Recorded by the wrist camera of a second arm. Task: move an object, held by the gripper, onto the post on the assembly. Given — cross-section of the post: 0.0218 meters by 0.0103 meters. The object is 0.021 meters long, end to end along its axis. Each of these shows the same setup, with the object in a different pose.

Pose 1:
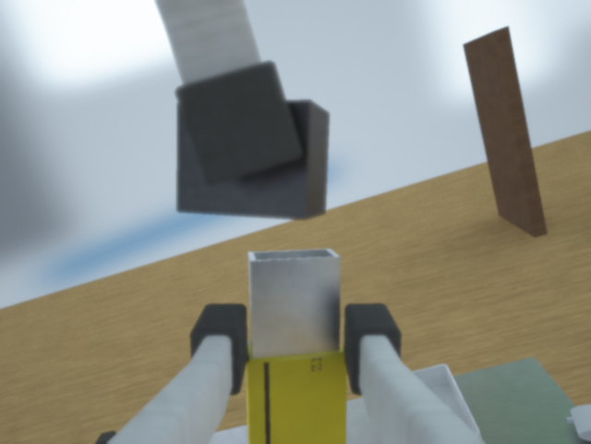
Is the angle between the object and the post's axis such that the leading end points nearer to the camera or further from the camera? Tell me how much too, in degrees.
1.7° nearer
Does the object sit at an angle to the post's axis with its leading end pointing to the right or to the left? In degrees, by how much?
2.5° left
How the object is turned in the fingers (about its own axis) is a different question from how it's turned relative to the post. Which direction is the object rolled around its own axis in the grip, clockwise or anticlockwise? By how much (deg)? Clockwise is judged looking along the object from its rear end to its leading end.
27.2° clockwise
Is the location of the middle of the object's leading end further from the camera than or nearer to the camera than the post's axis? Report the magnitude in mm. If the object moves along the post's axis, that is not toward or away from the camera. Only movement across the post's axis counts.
18 mm nearer
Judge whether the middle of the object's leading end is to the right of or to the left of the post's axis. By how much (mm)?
9 mm left
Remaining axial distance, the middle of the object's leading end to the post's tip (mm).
13 mm

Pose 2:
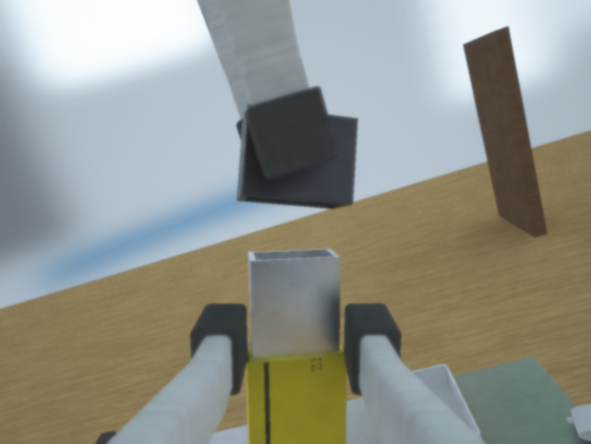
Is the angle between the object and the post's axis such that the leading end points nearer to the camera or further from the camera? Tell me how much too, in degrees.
11.0° nearer
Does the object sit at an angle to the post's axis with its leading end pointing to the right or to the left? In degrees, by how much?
4.4° left
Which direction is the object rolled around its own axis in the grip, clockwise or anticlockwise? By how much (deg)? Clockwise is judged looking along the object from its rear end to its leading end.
0.6° clockwise
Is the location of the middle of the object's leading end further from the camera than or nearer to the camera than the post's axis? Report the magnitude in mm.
0 mm
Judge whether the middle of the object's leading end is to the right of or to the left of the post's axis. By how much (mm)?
0 mm
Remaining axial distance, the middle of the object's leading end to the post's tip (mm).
13 mm

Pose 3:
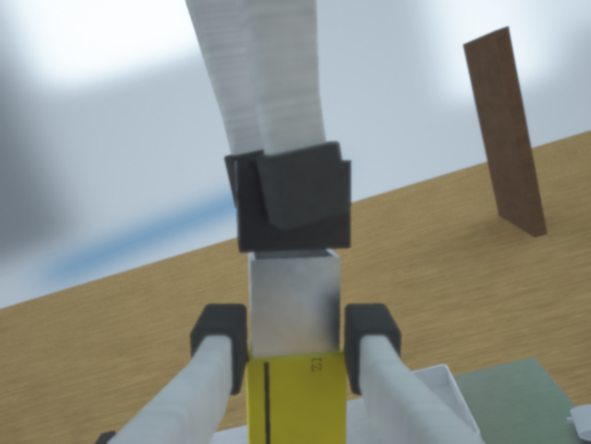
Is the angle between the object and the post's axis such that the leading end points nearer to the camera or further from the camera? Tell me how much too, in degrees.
0.0°
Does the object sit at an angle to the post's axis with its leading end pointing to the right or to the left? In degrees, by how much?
0.0°
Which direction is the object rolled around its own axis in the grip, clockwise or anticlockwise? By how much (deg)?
13.7° clockwise
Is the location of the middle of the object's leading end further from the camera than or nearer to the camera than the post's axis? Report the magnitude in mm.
0 mm
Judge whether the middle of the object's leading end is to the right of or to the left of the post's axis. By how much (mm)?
0 mm
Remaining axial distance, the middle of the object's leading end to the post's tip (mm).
2 mm

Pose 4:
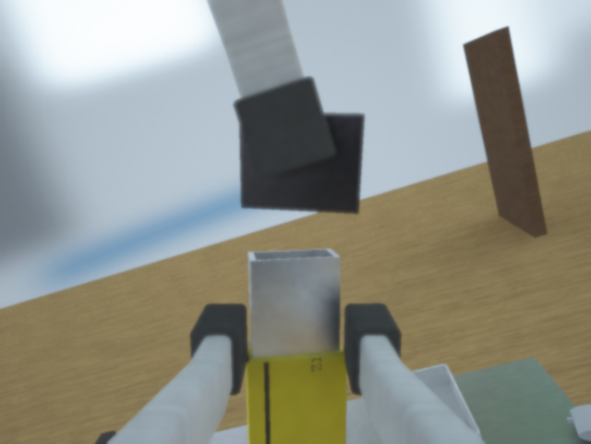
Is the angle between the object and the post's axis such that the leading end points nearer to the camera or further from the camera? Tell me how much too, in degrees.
8.5° further
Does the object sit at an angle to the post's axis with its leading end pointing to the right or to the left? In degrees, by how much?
1.5° left
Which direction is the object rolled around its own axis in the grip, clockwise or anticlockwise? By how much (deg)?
5.9° clockwise
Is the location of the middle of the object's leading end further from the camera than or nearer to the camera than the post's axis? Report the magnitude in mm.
4 mm nearer
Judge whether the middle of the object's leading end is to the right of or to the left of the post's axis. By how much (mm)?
3 mm right
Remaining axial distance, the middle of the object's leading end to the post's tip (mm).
13 mm

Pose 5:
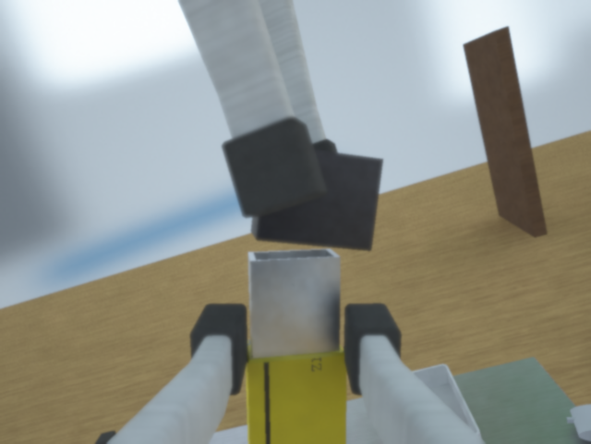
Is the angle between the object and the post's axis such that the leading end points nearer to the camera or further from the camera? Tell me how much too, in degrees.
3.6° nearer
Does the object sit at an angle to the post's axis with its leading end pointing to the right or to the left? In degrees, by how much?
7.2° left
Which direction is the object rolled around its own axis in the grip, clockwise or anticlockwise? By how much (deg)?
26.1° anticlockwise
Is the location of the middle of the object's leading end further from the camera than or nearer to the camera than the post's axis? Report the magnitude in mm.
5 mm nearer
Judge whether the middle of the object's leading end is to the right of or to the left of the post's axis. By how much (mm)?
4 mm right
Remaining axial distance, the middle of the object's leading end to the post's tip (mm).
4 mm
